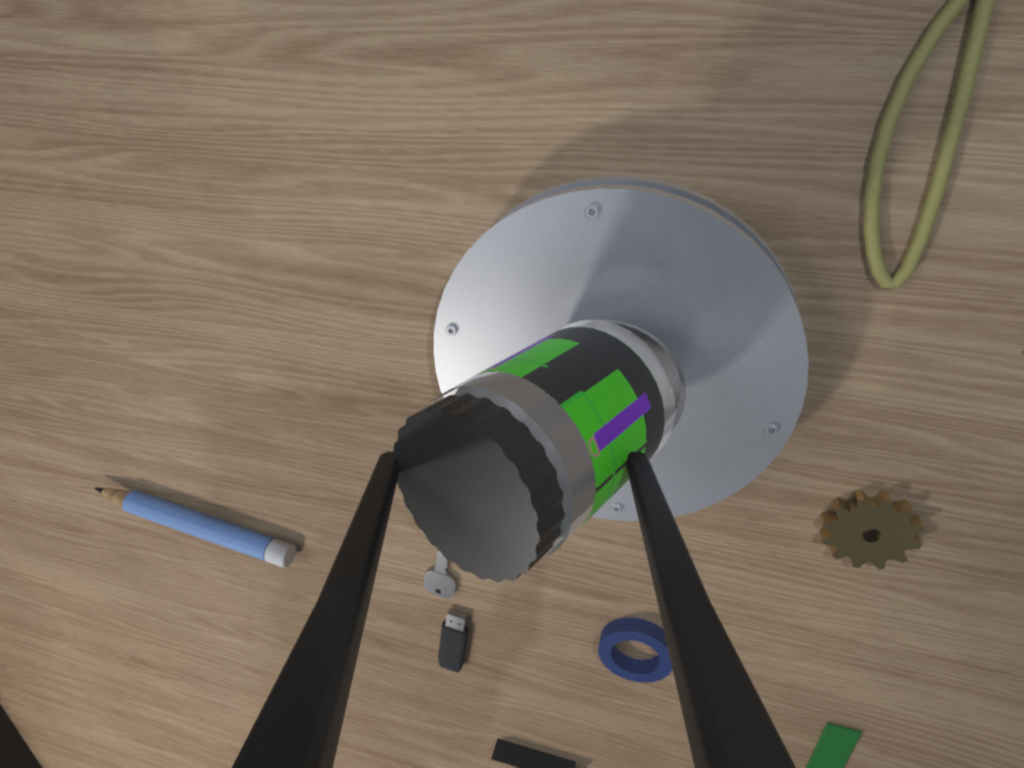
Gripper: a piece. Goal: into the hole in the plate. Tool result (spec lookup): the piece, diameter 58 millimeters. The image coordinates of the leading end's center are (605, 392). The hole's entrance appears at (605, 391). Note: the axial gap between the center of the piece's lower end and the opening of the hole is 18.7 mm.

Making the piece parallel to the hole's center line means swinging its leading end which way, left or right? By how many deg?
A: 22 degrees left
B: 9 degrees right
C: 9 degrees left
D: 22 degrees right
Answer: A
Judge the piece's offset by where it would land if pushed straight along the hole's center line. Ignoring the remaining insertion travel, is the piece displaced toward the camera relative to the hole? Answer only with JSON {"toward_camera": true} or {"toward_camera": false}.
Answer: {"toward_camera": true}
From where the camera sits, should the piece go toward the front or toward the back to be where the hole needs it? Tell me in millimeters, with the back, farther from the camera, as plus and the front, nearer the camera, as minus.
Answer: +10.6 mm
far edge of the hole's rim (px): (588, 447)
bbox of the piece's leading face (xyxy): [546, 323, 672, 456]
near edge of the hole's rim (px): (625, 327)
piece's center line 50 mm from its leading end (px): (526, 450)
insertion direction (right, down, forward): [0.27, -0.49, 0.83]
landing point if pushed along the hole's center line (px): (612, 369)
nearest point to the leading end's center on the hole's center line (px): (598, 414)
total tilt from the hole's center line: 22 degrees
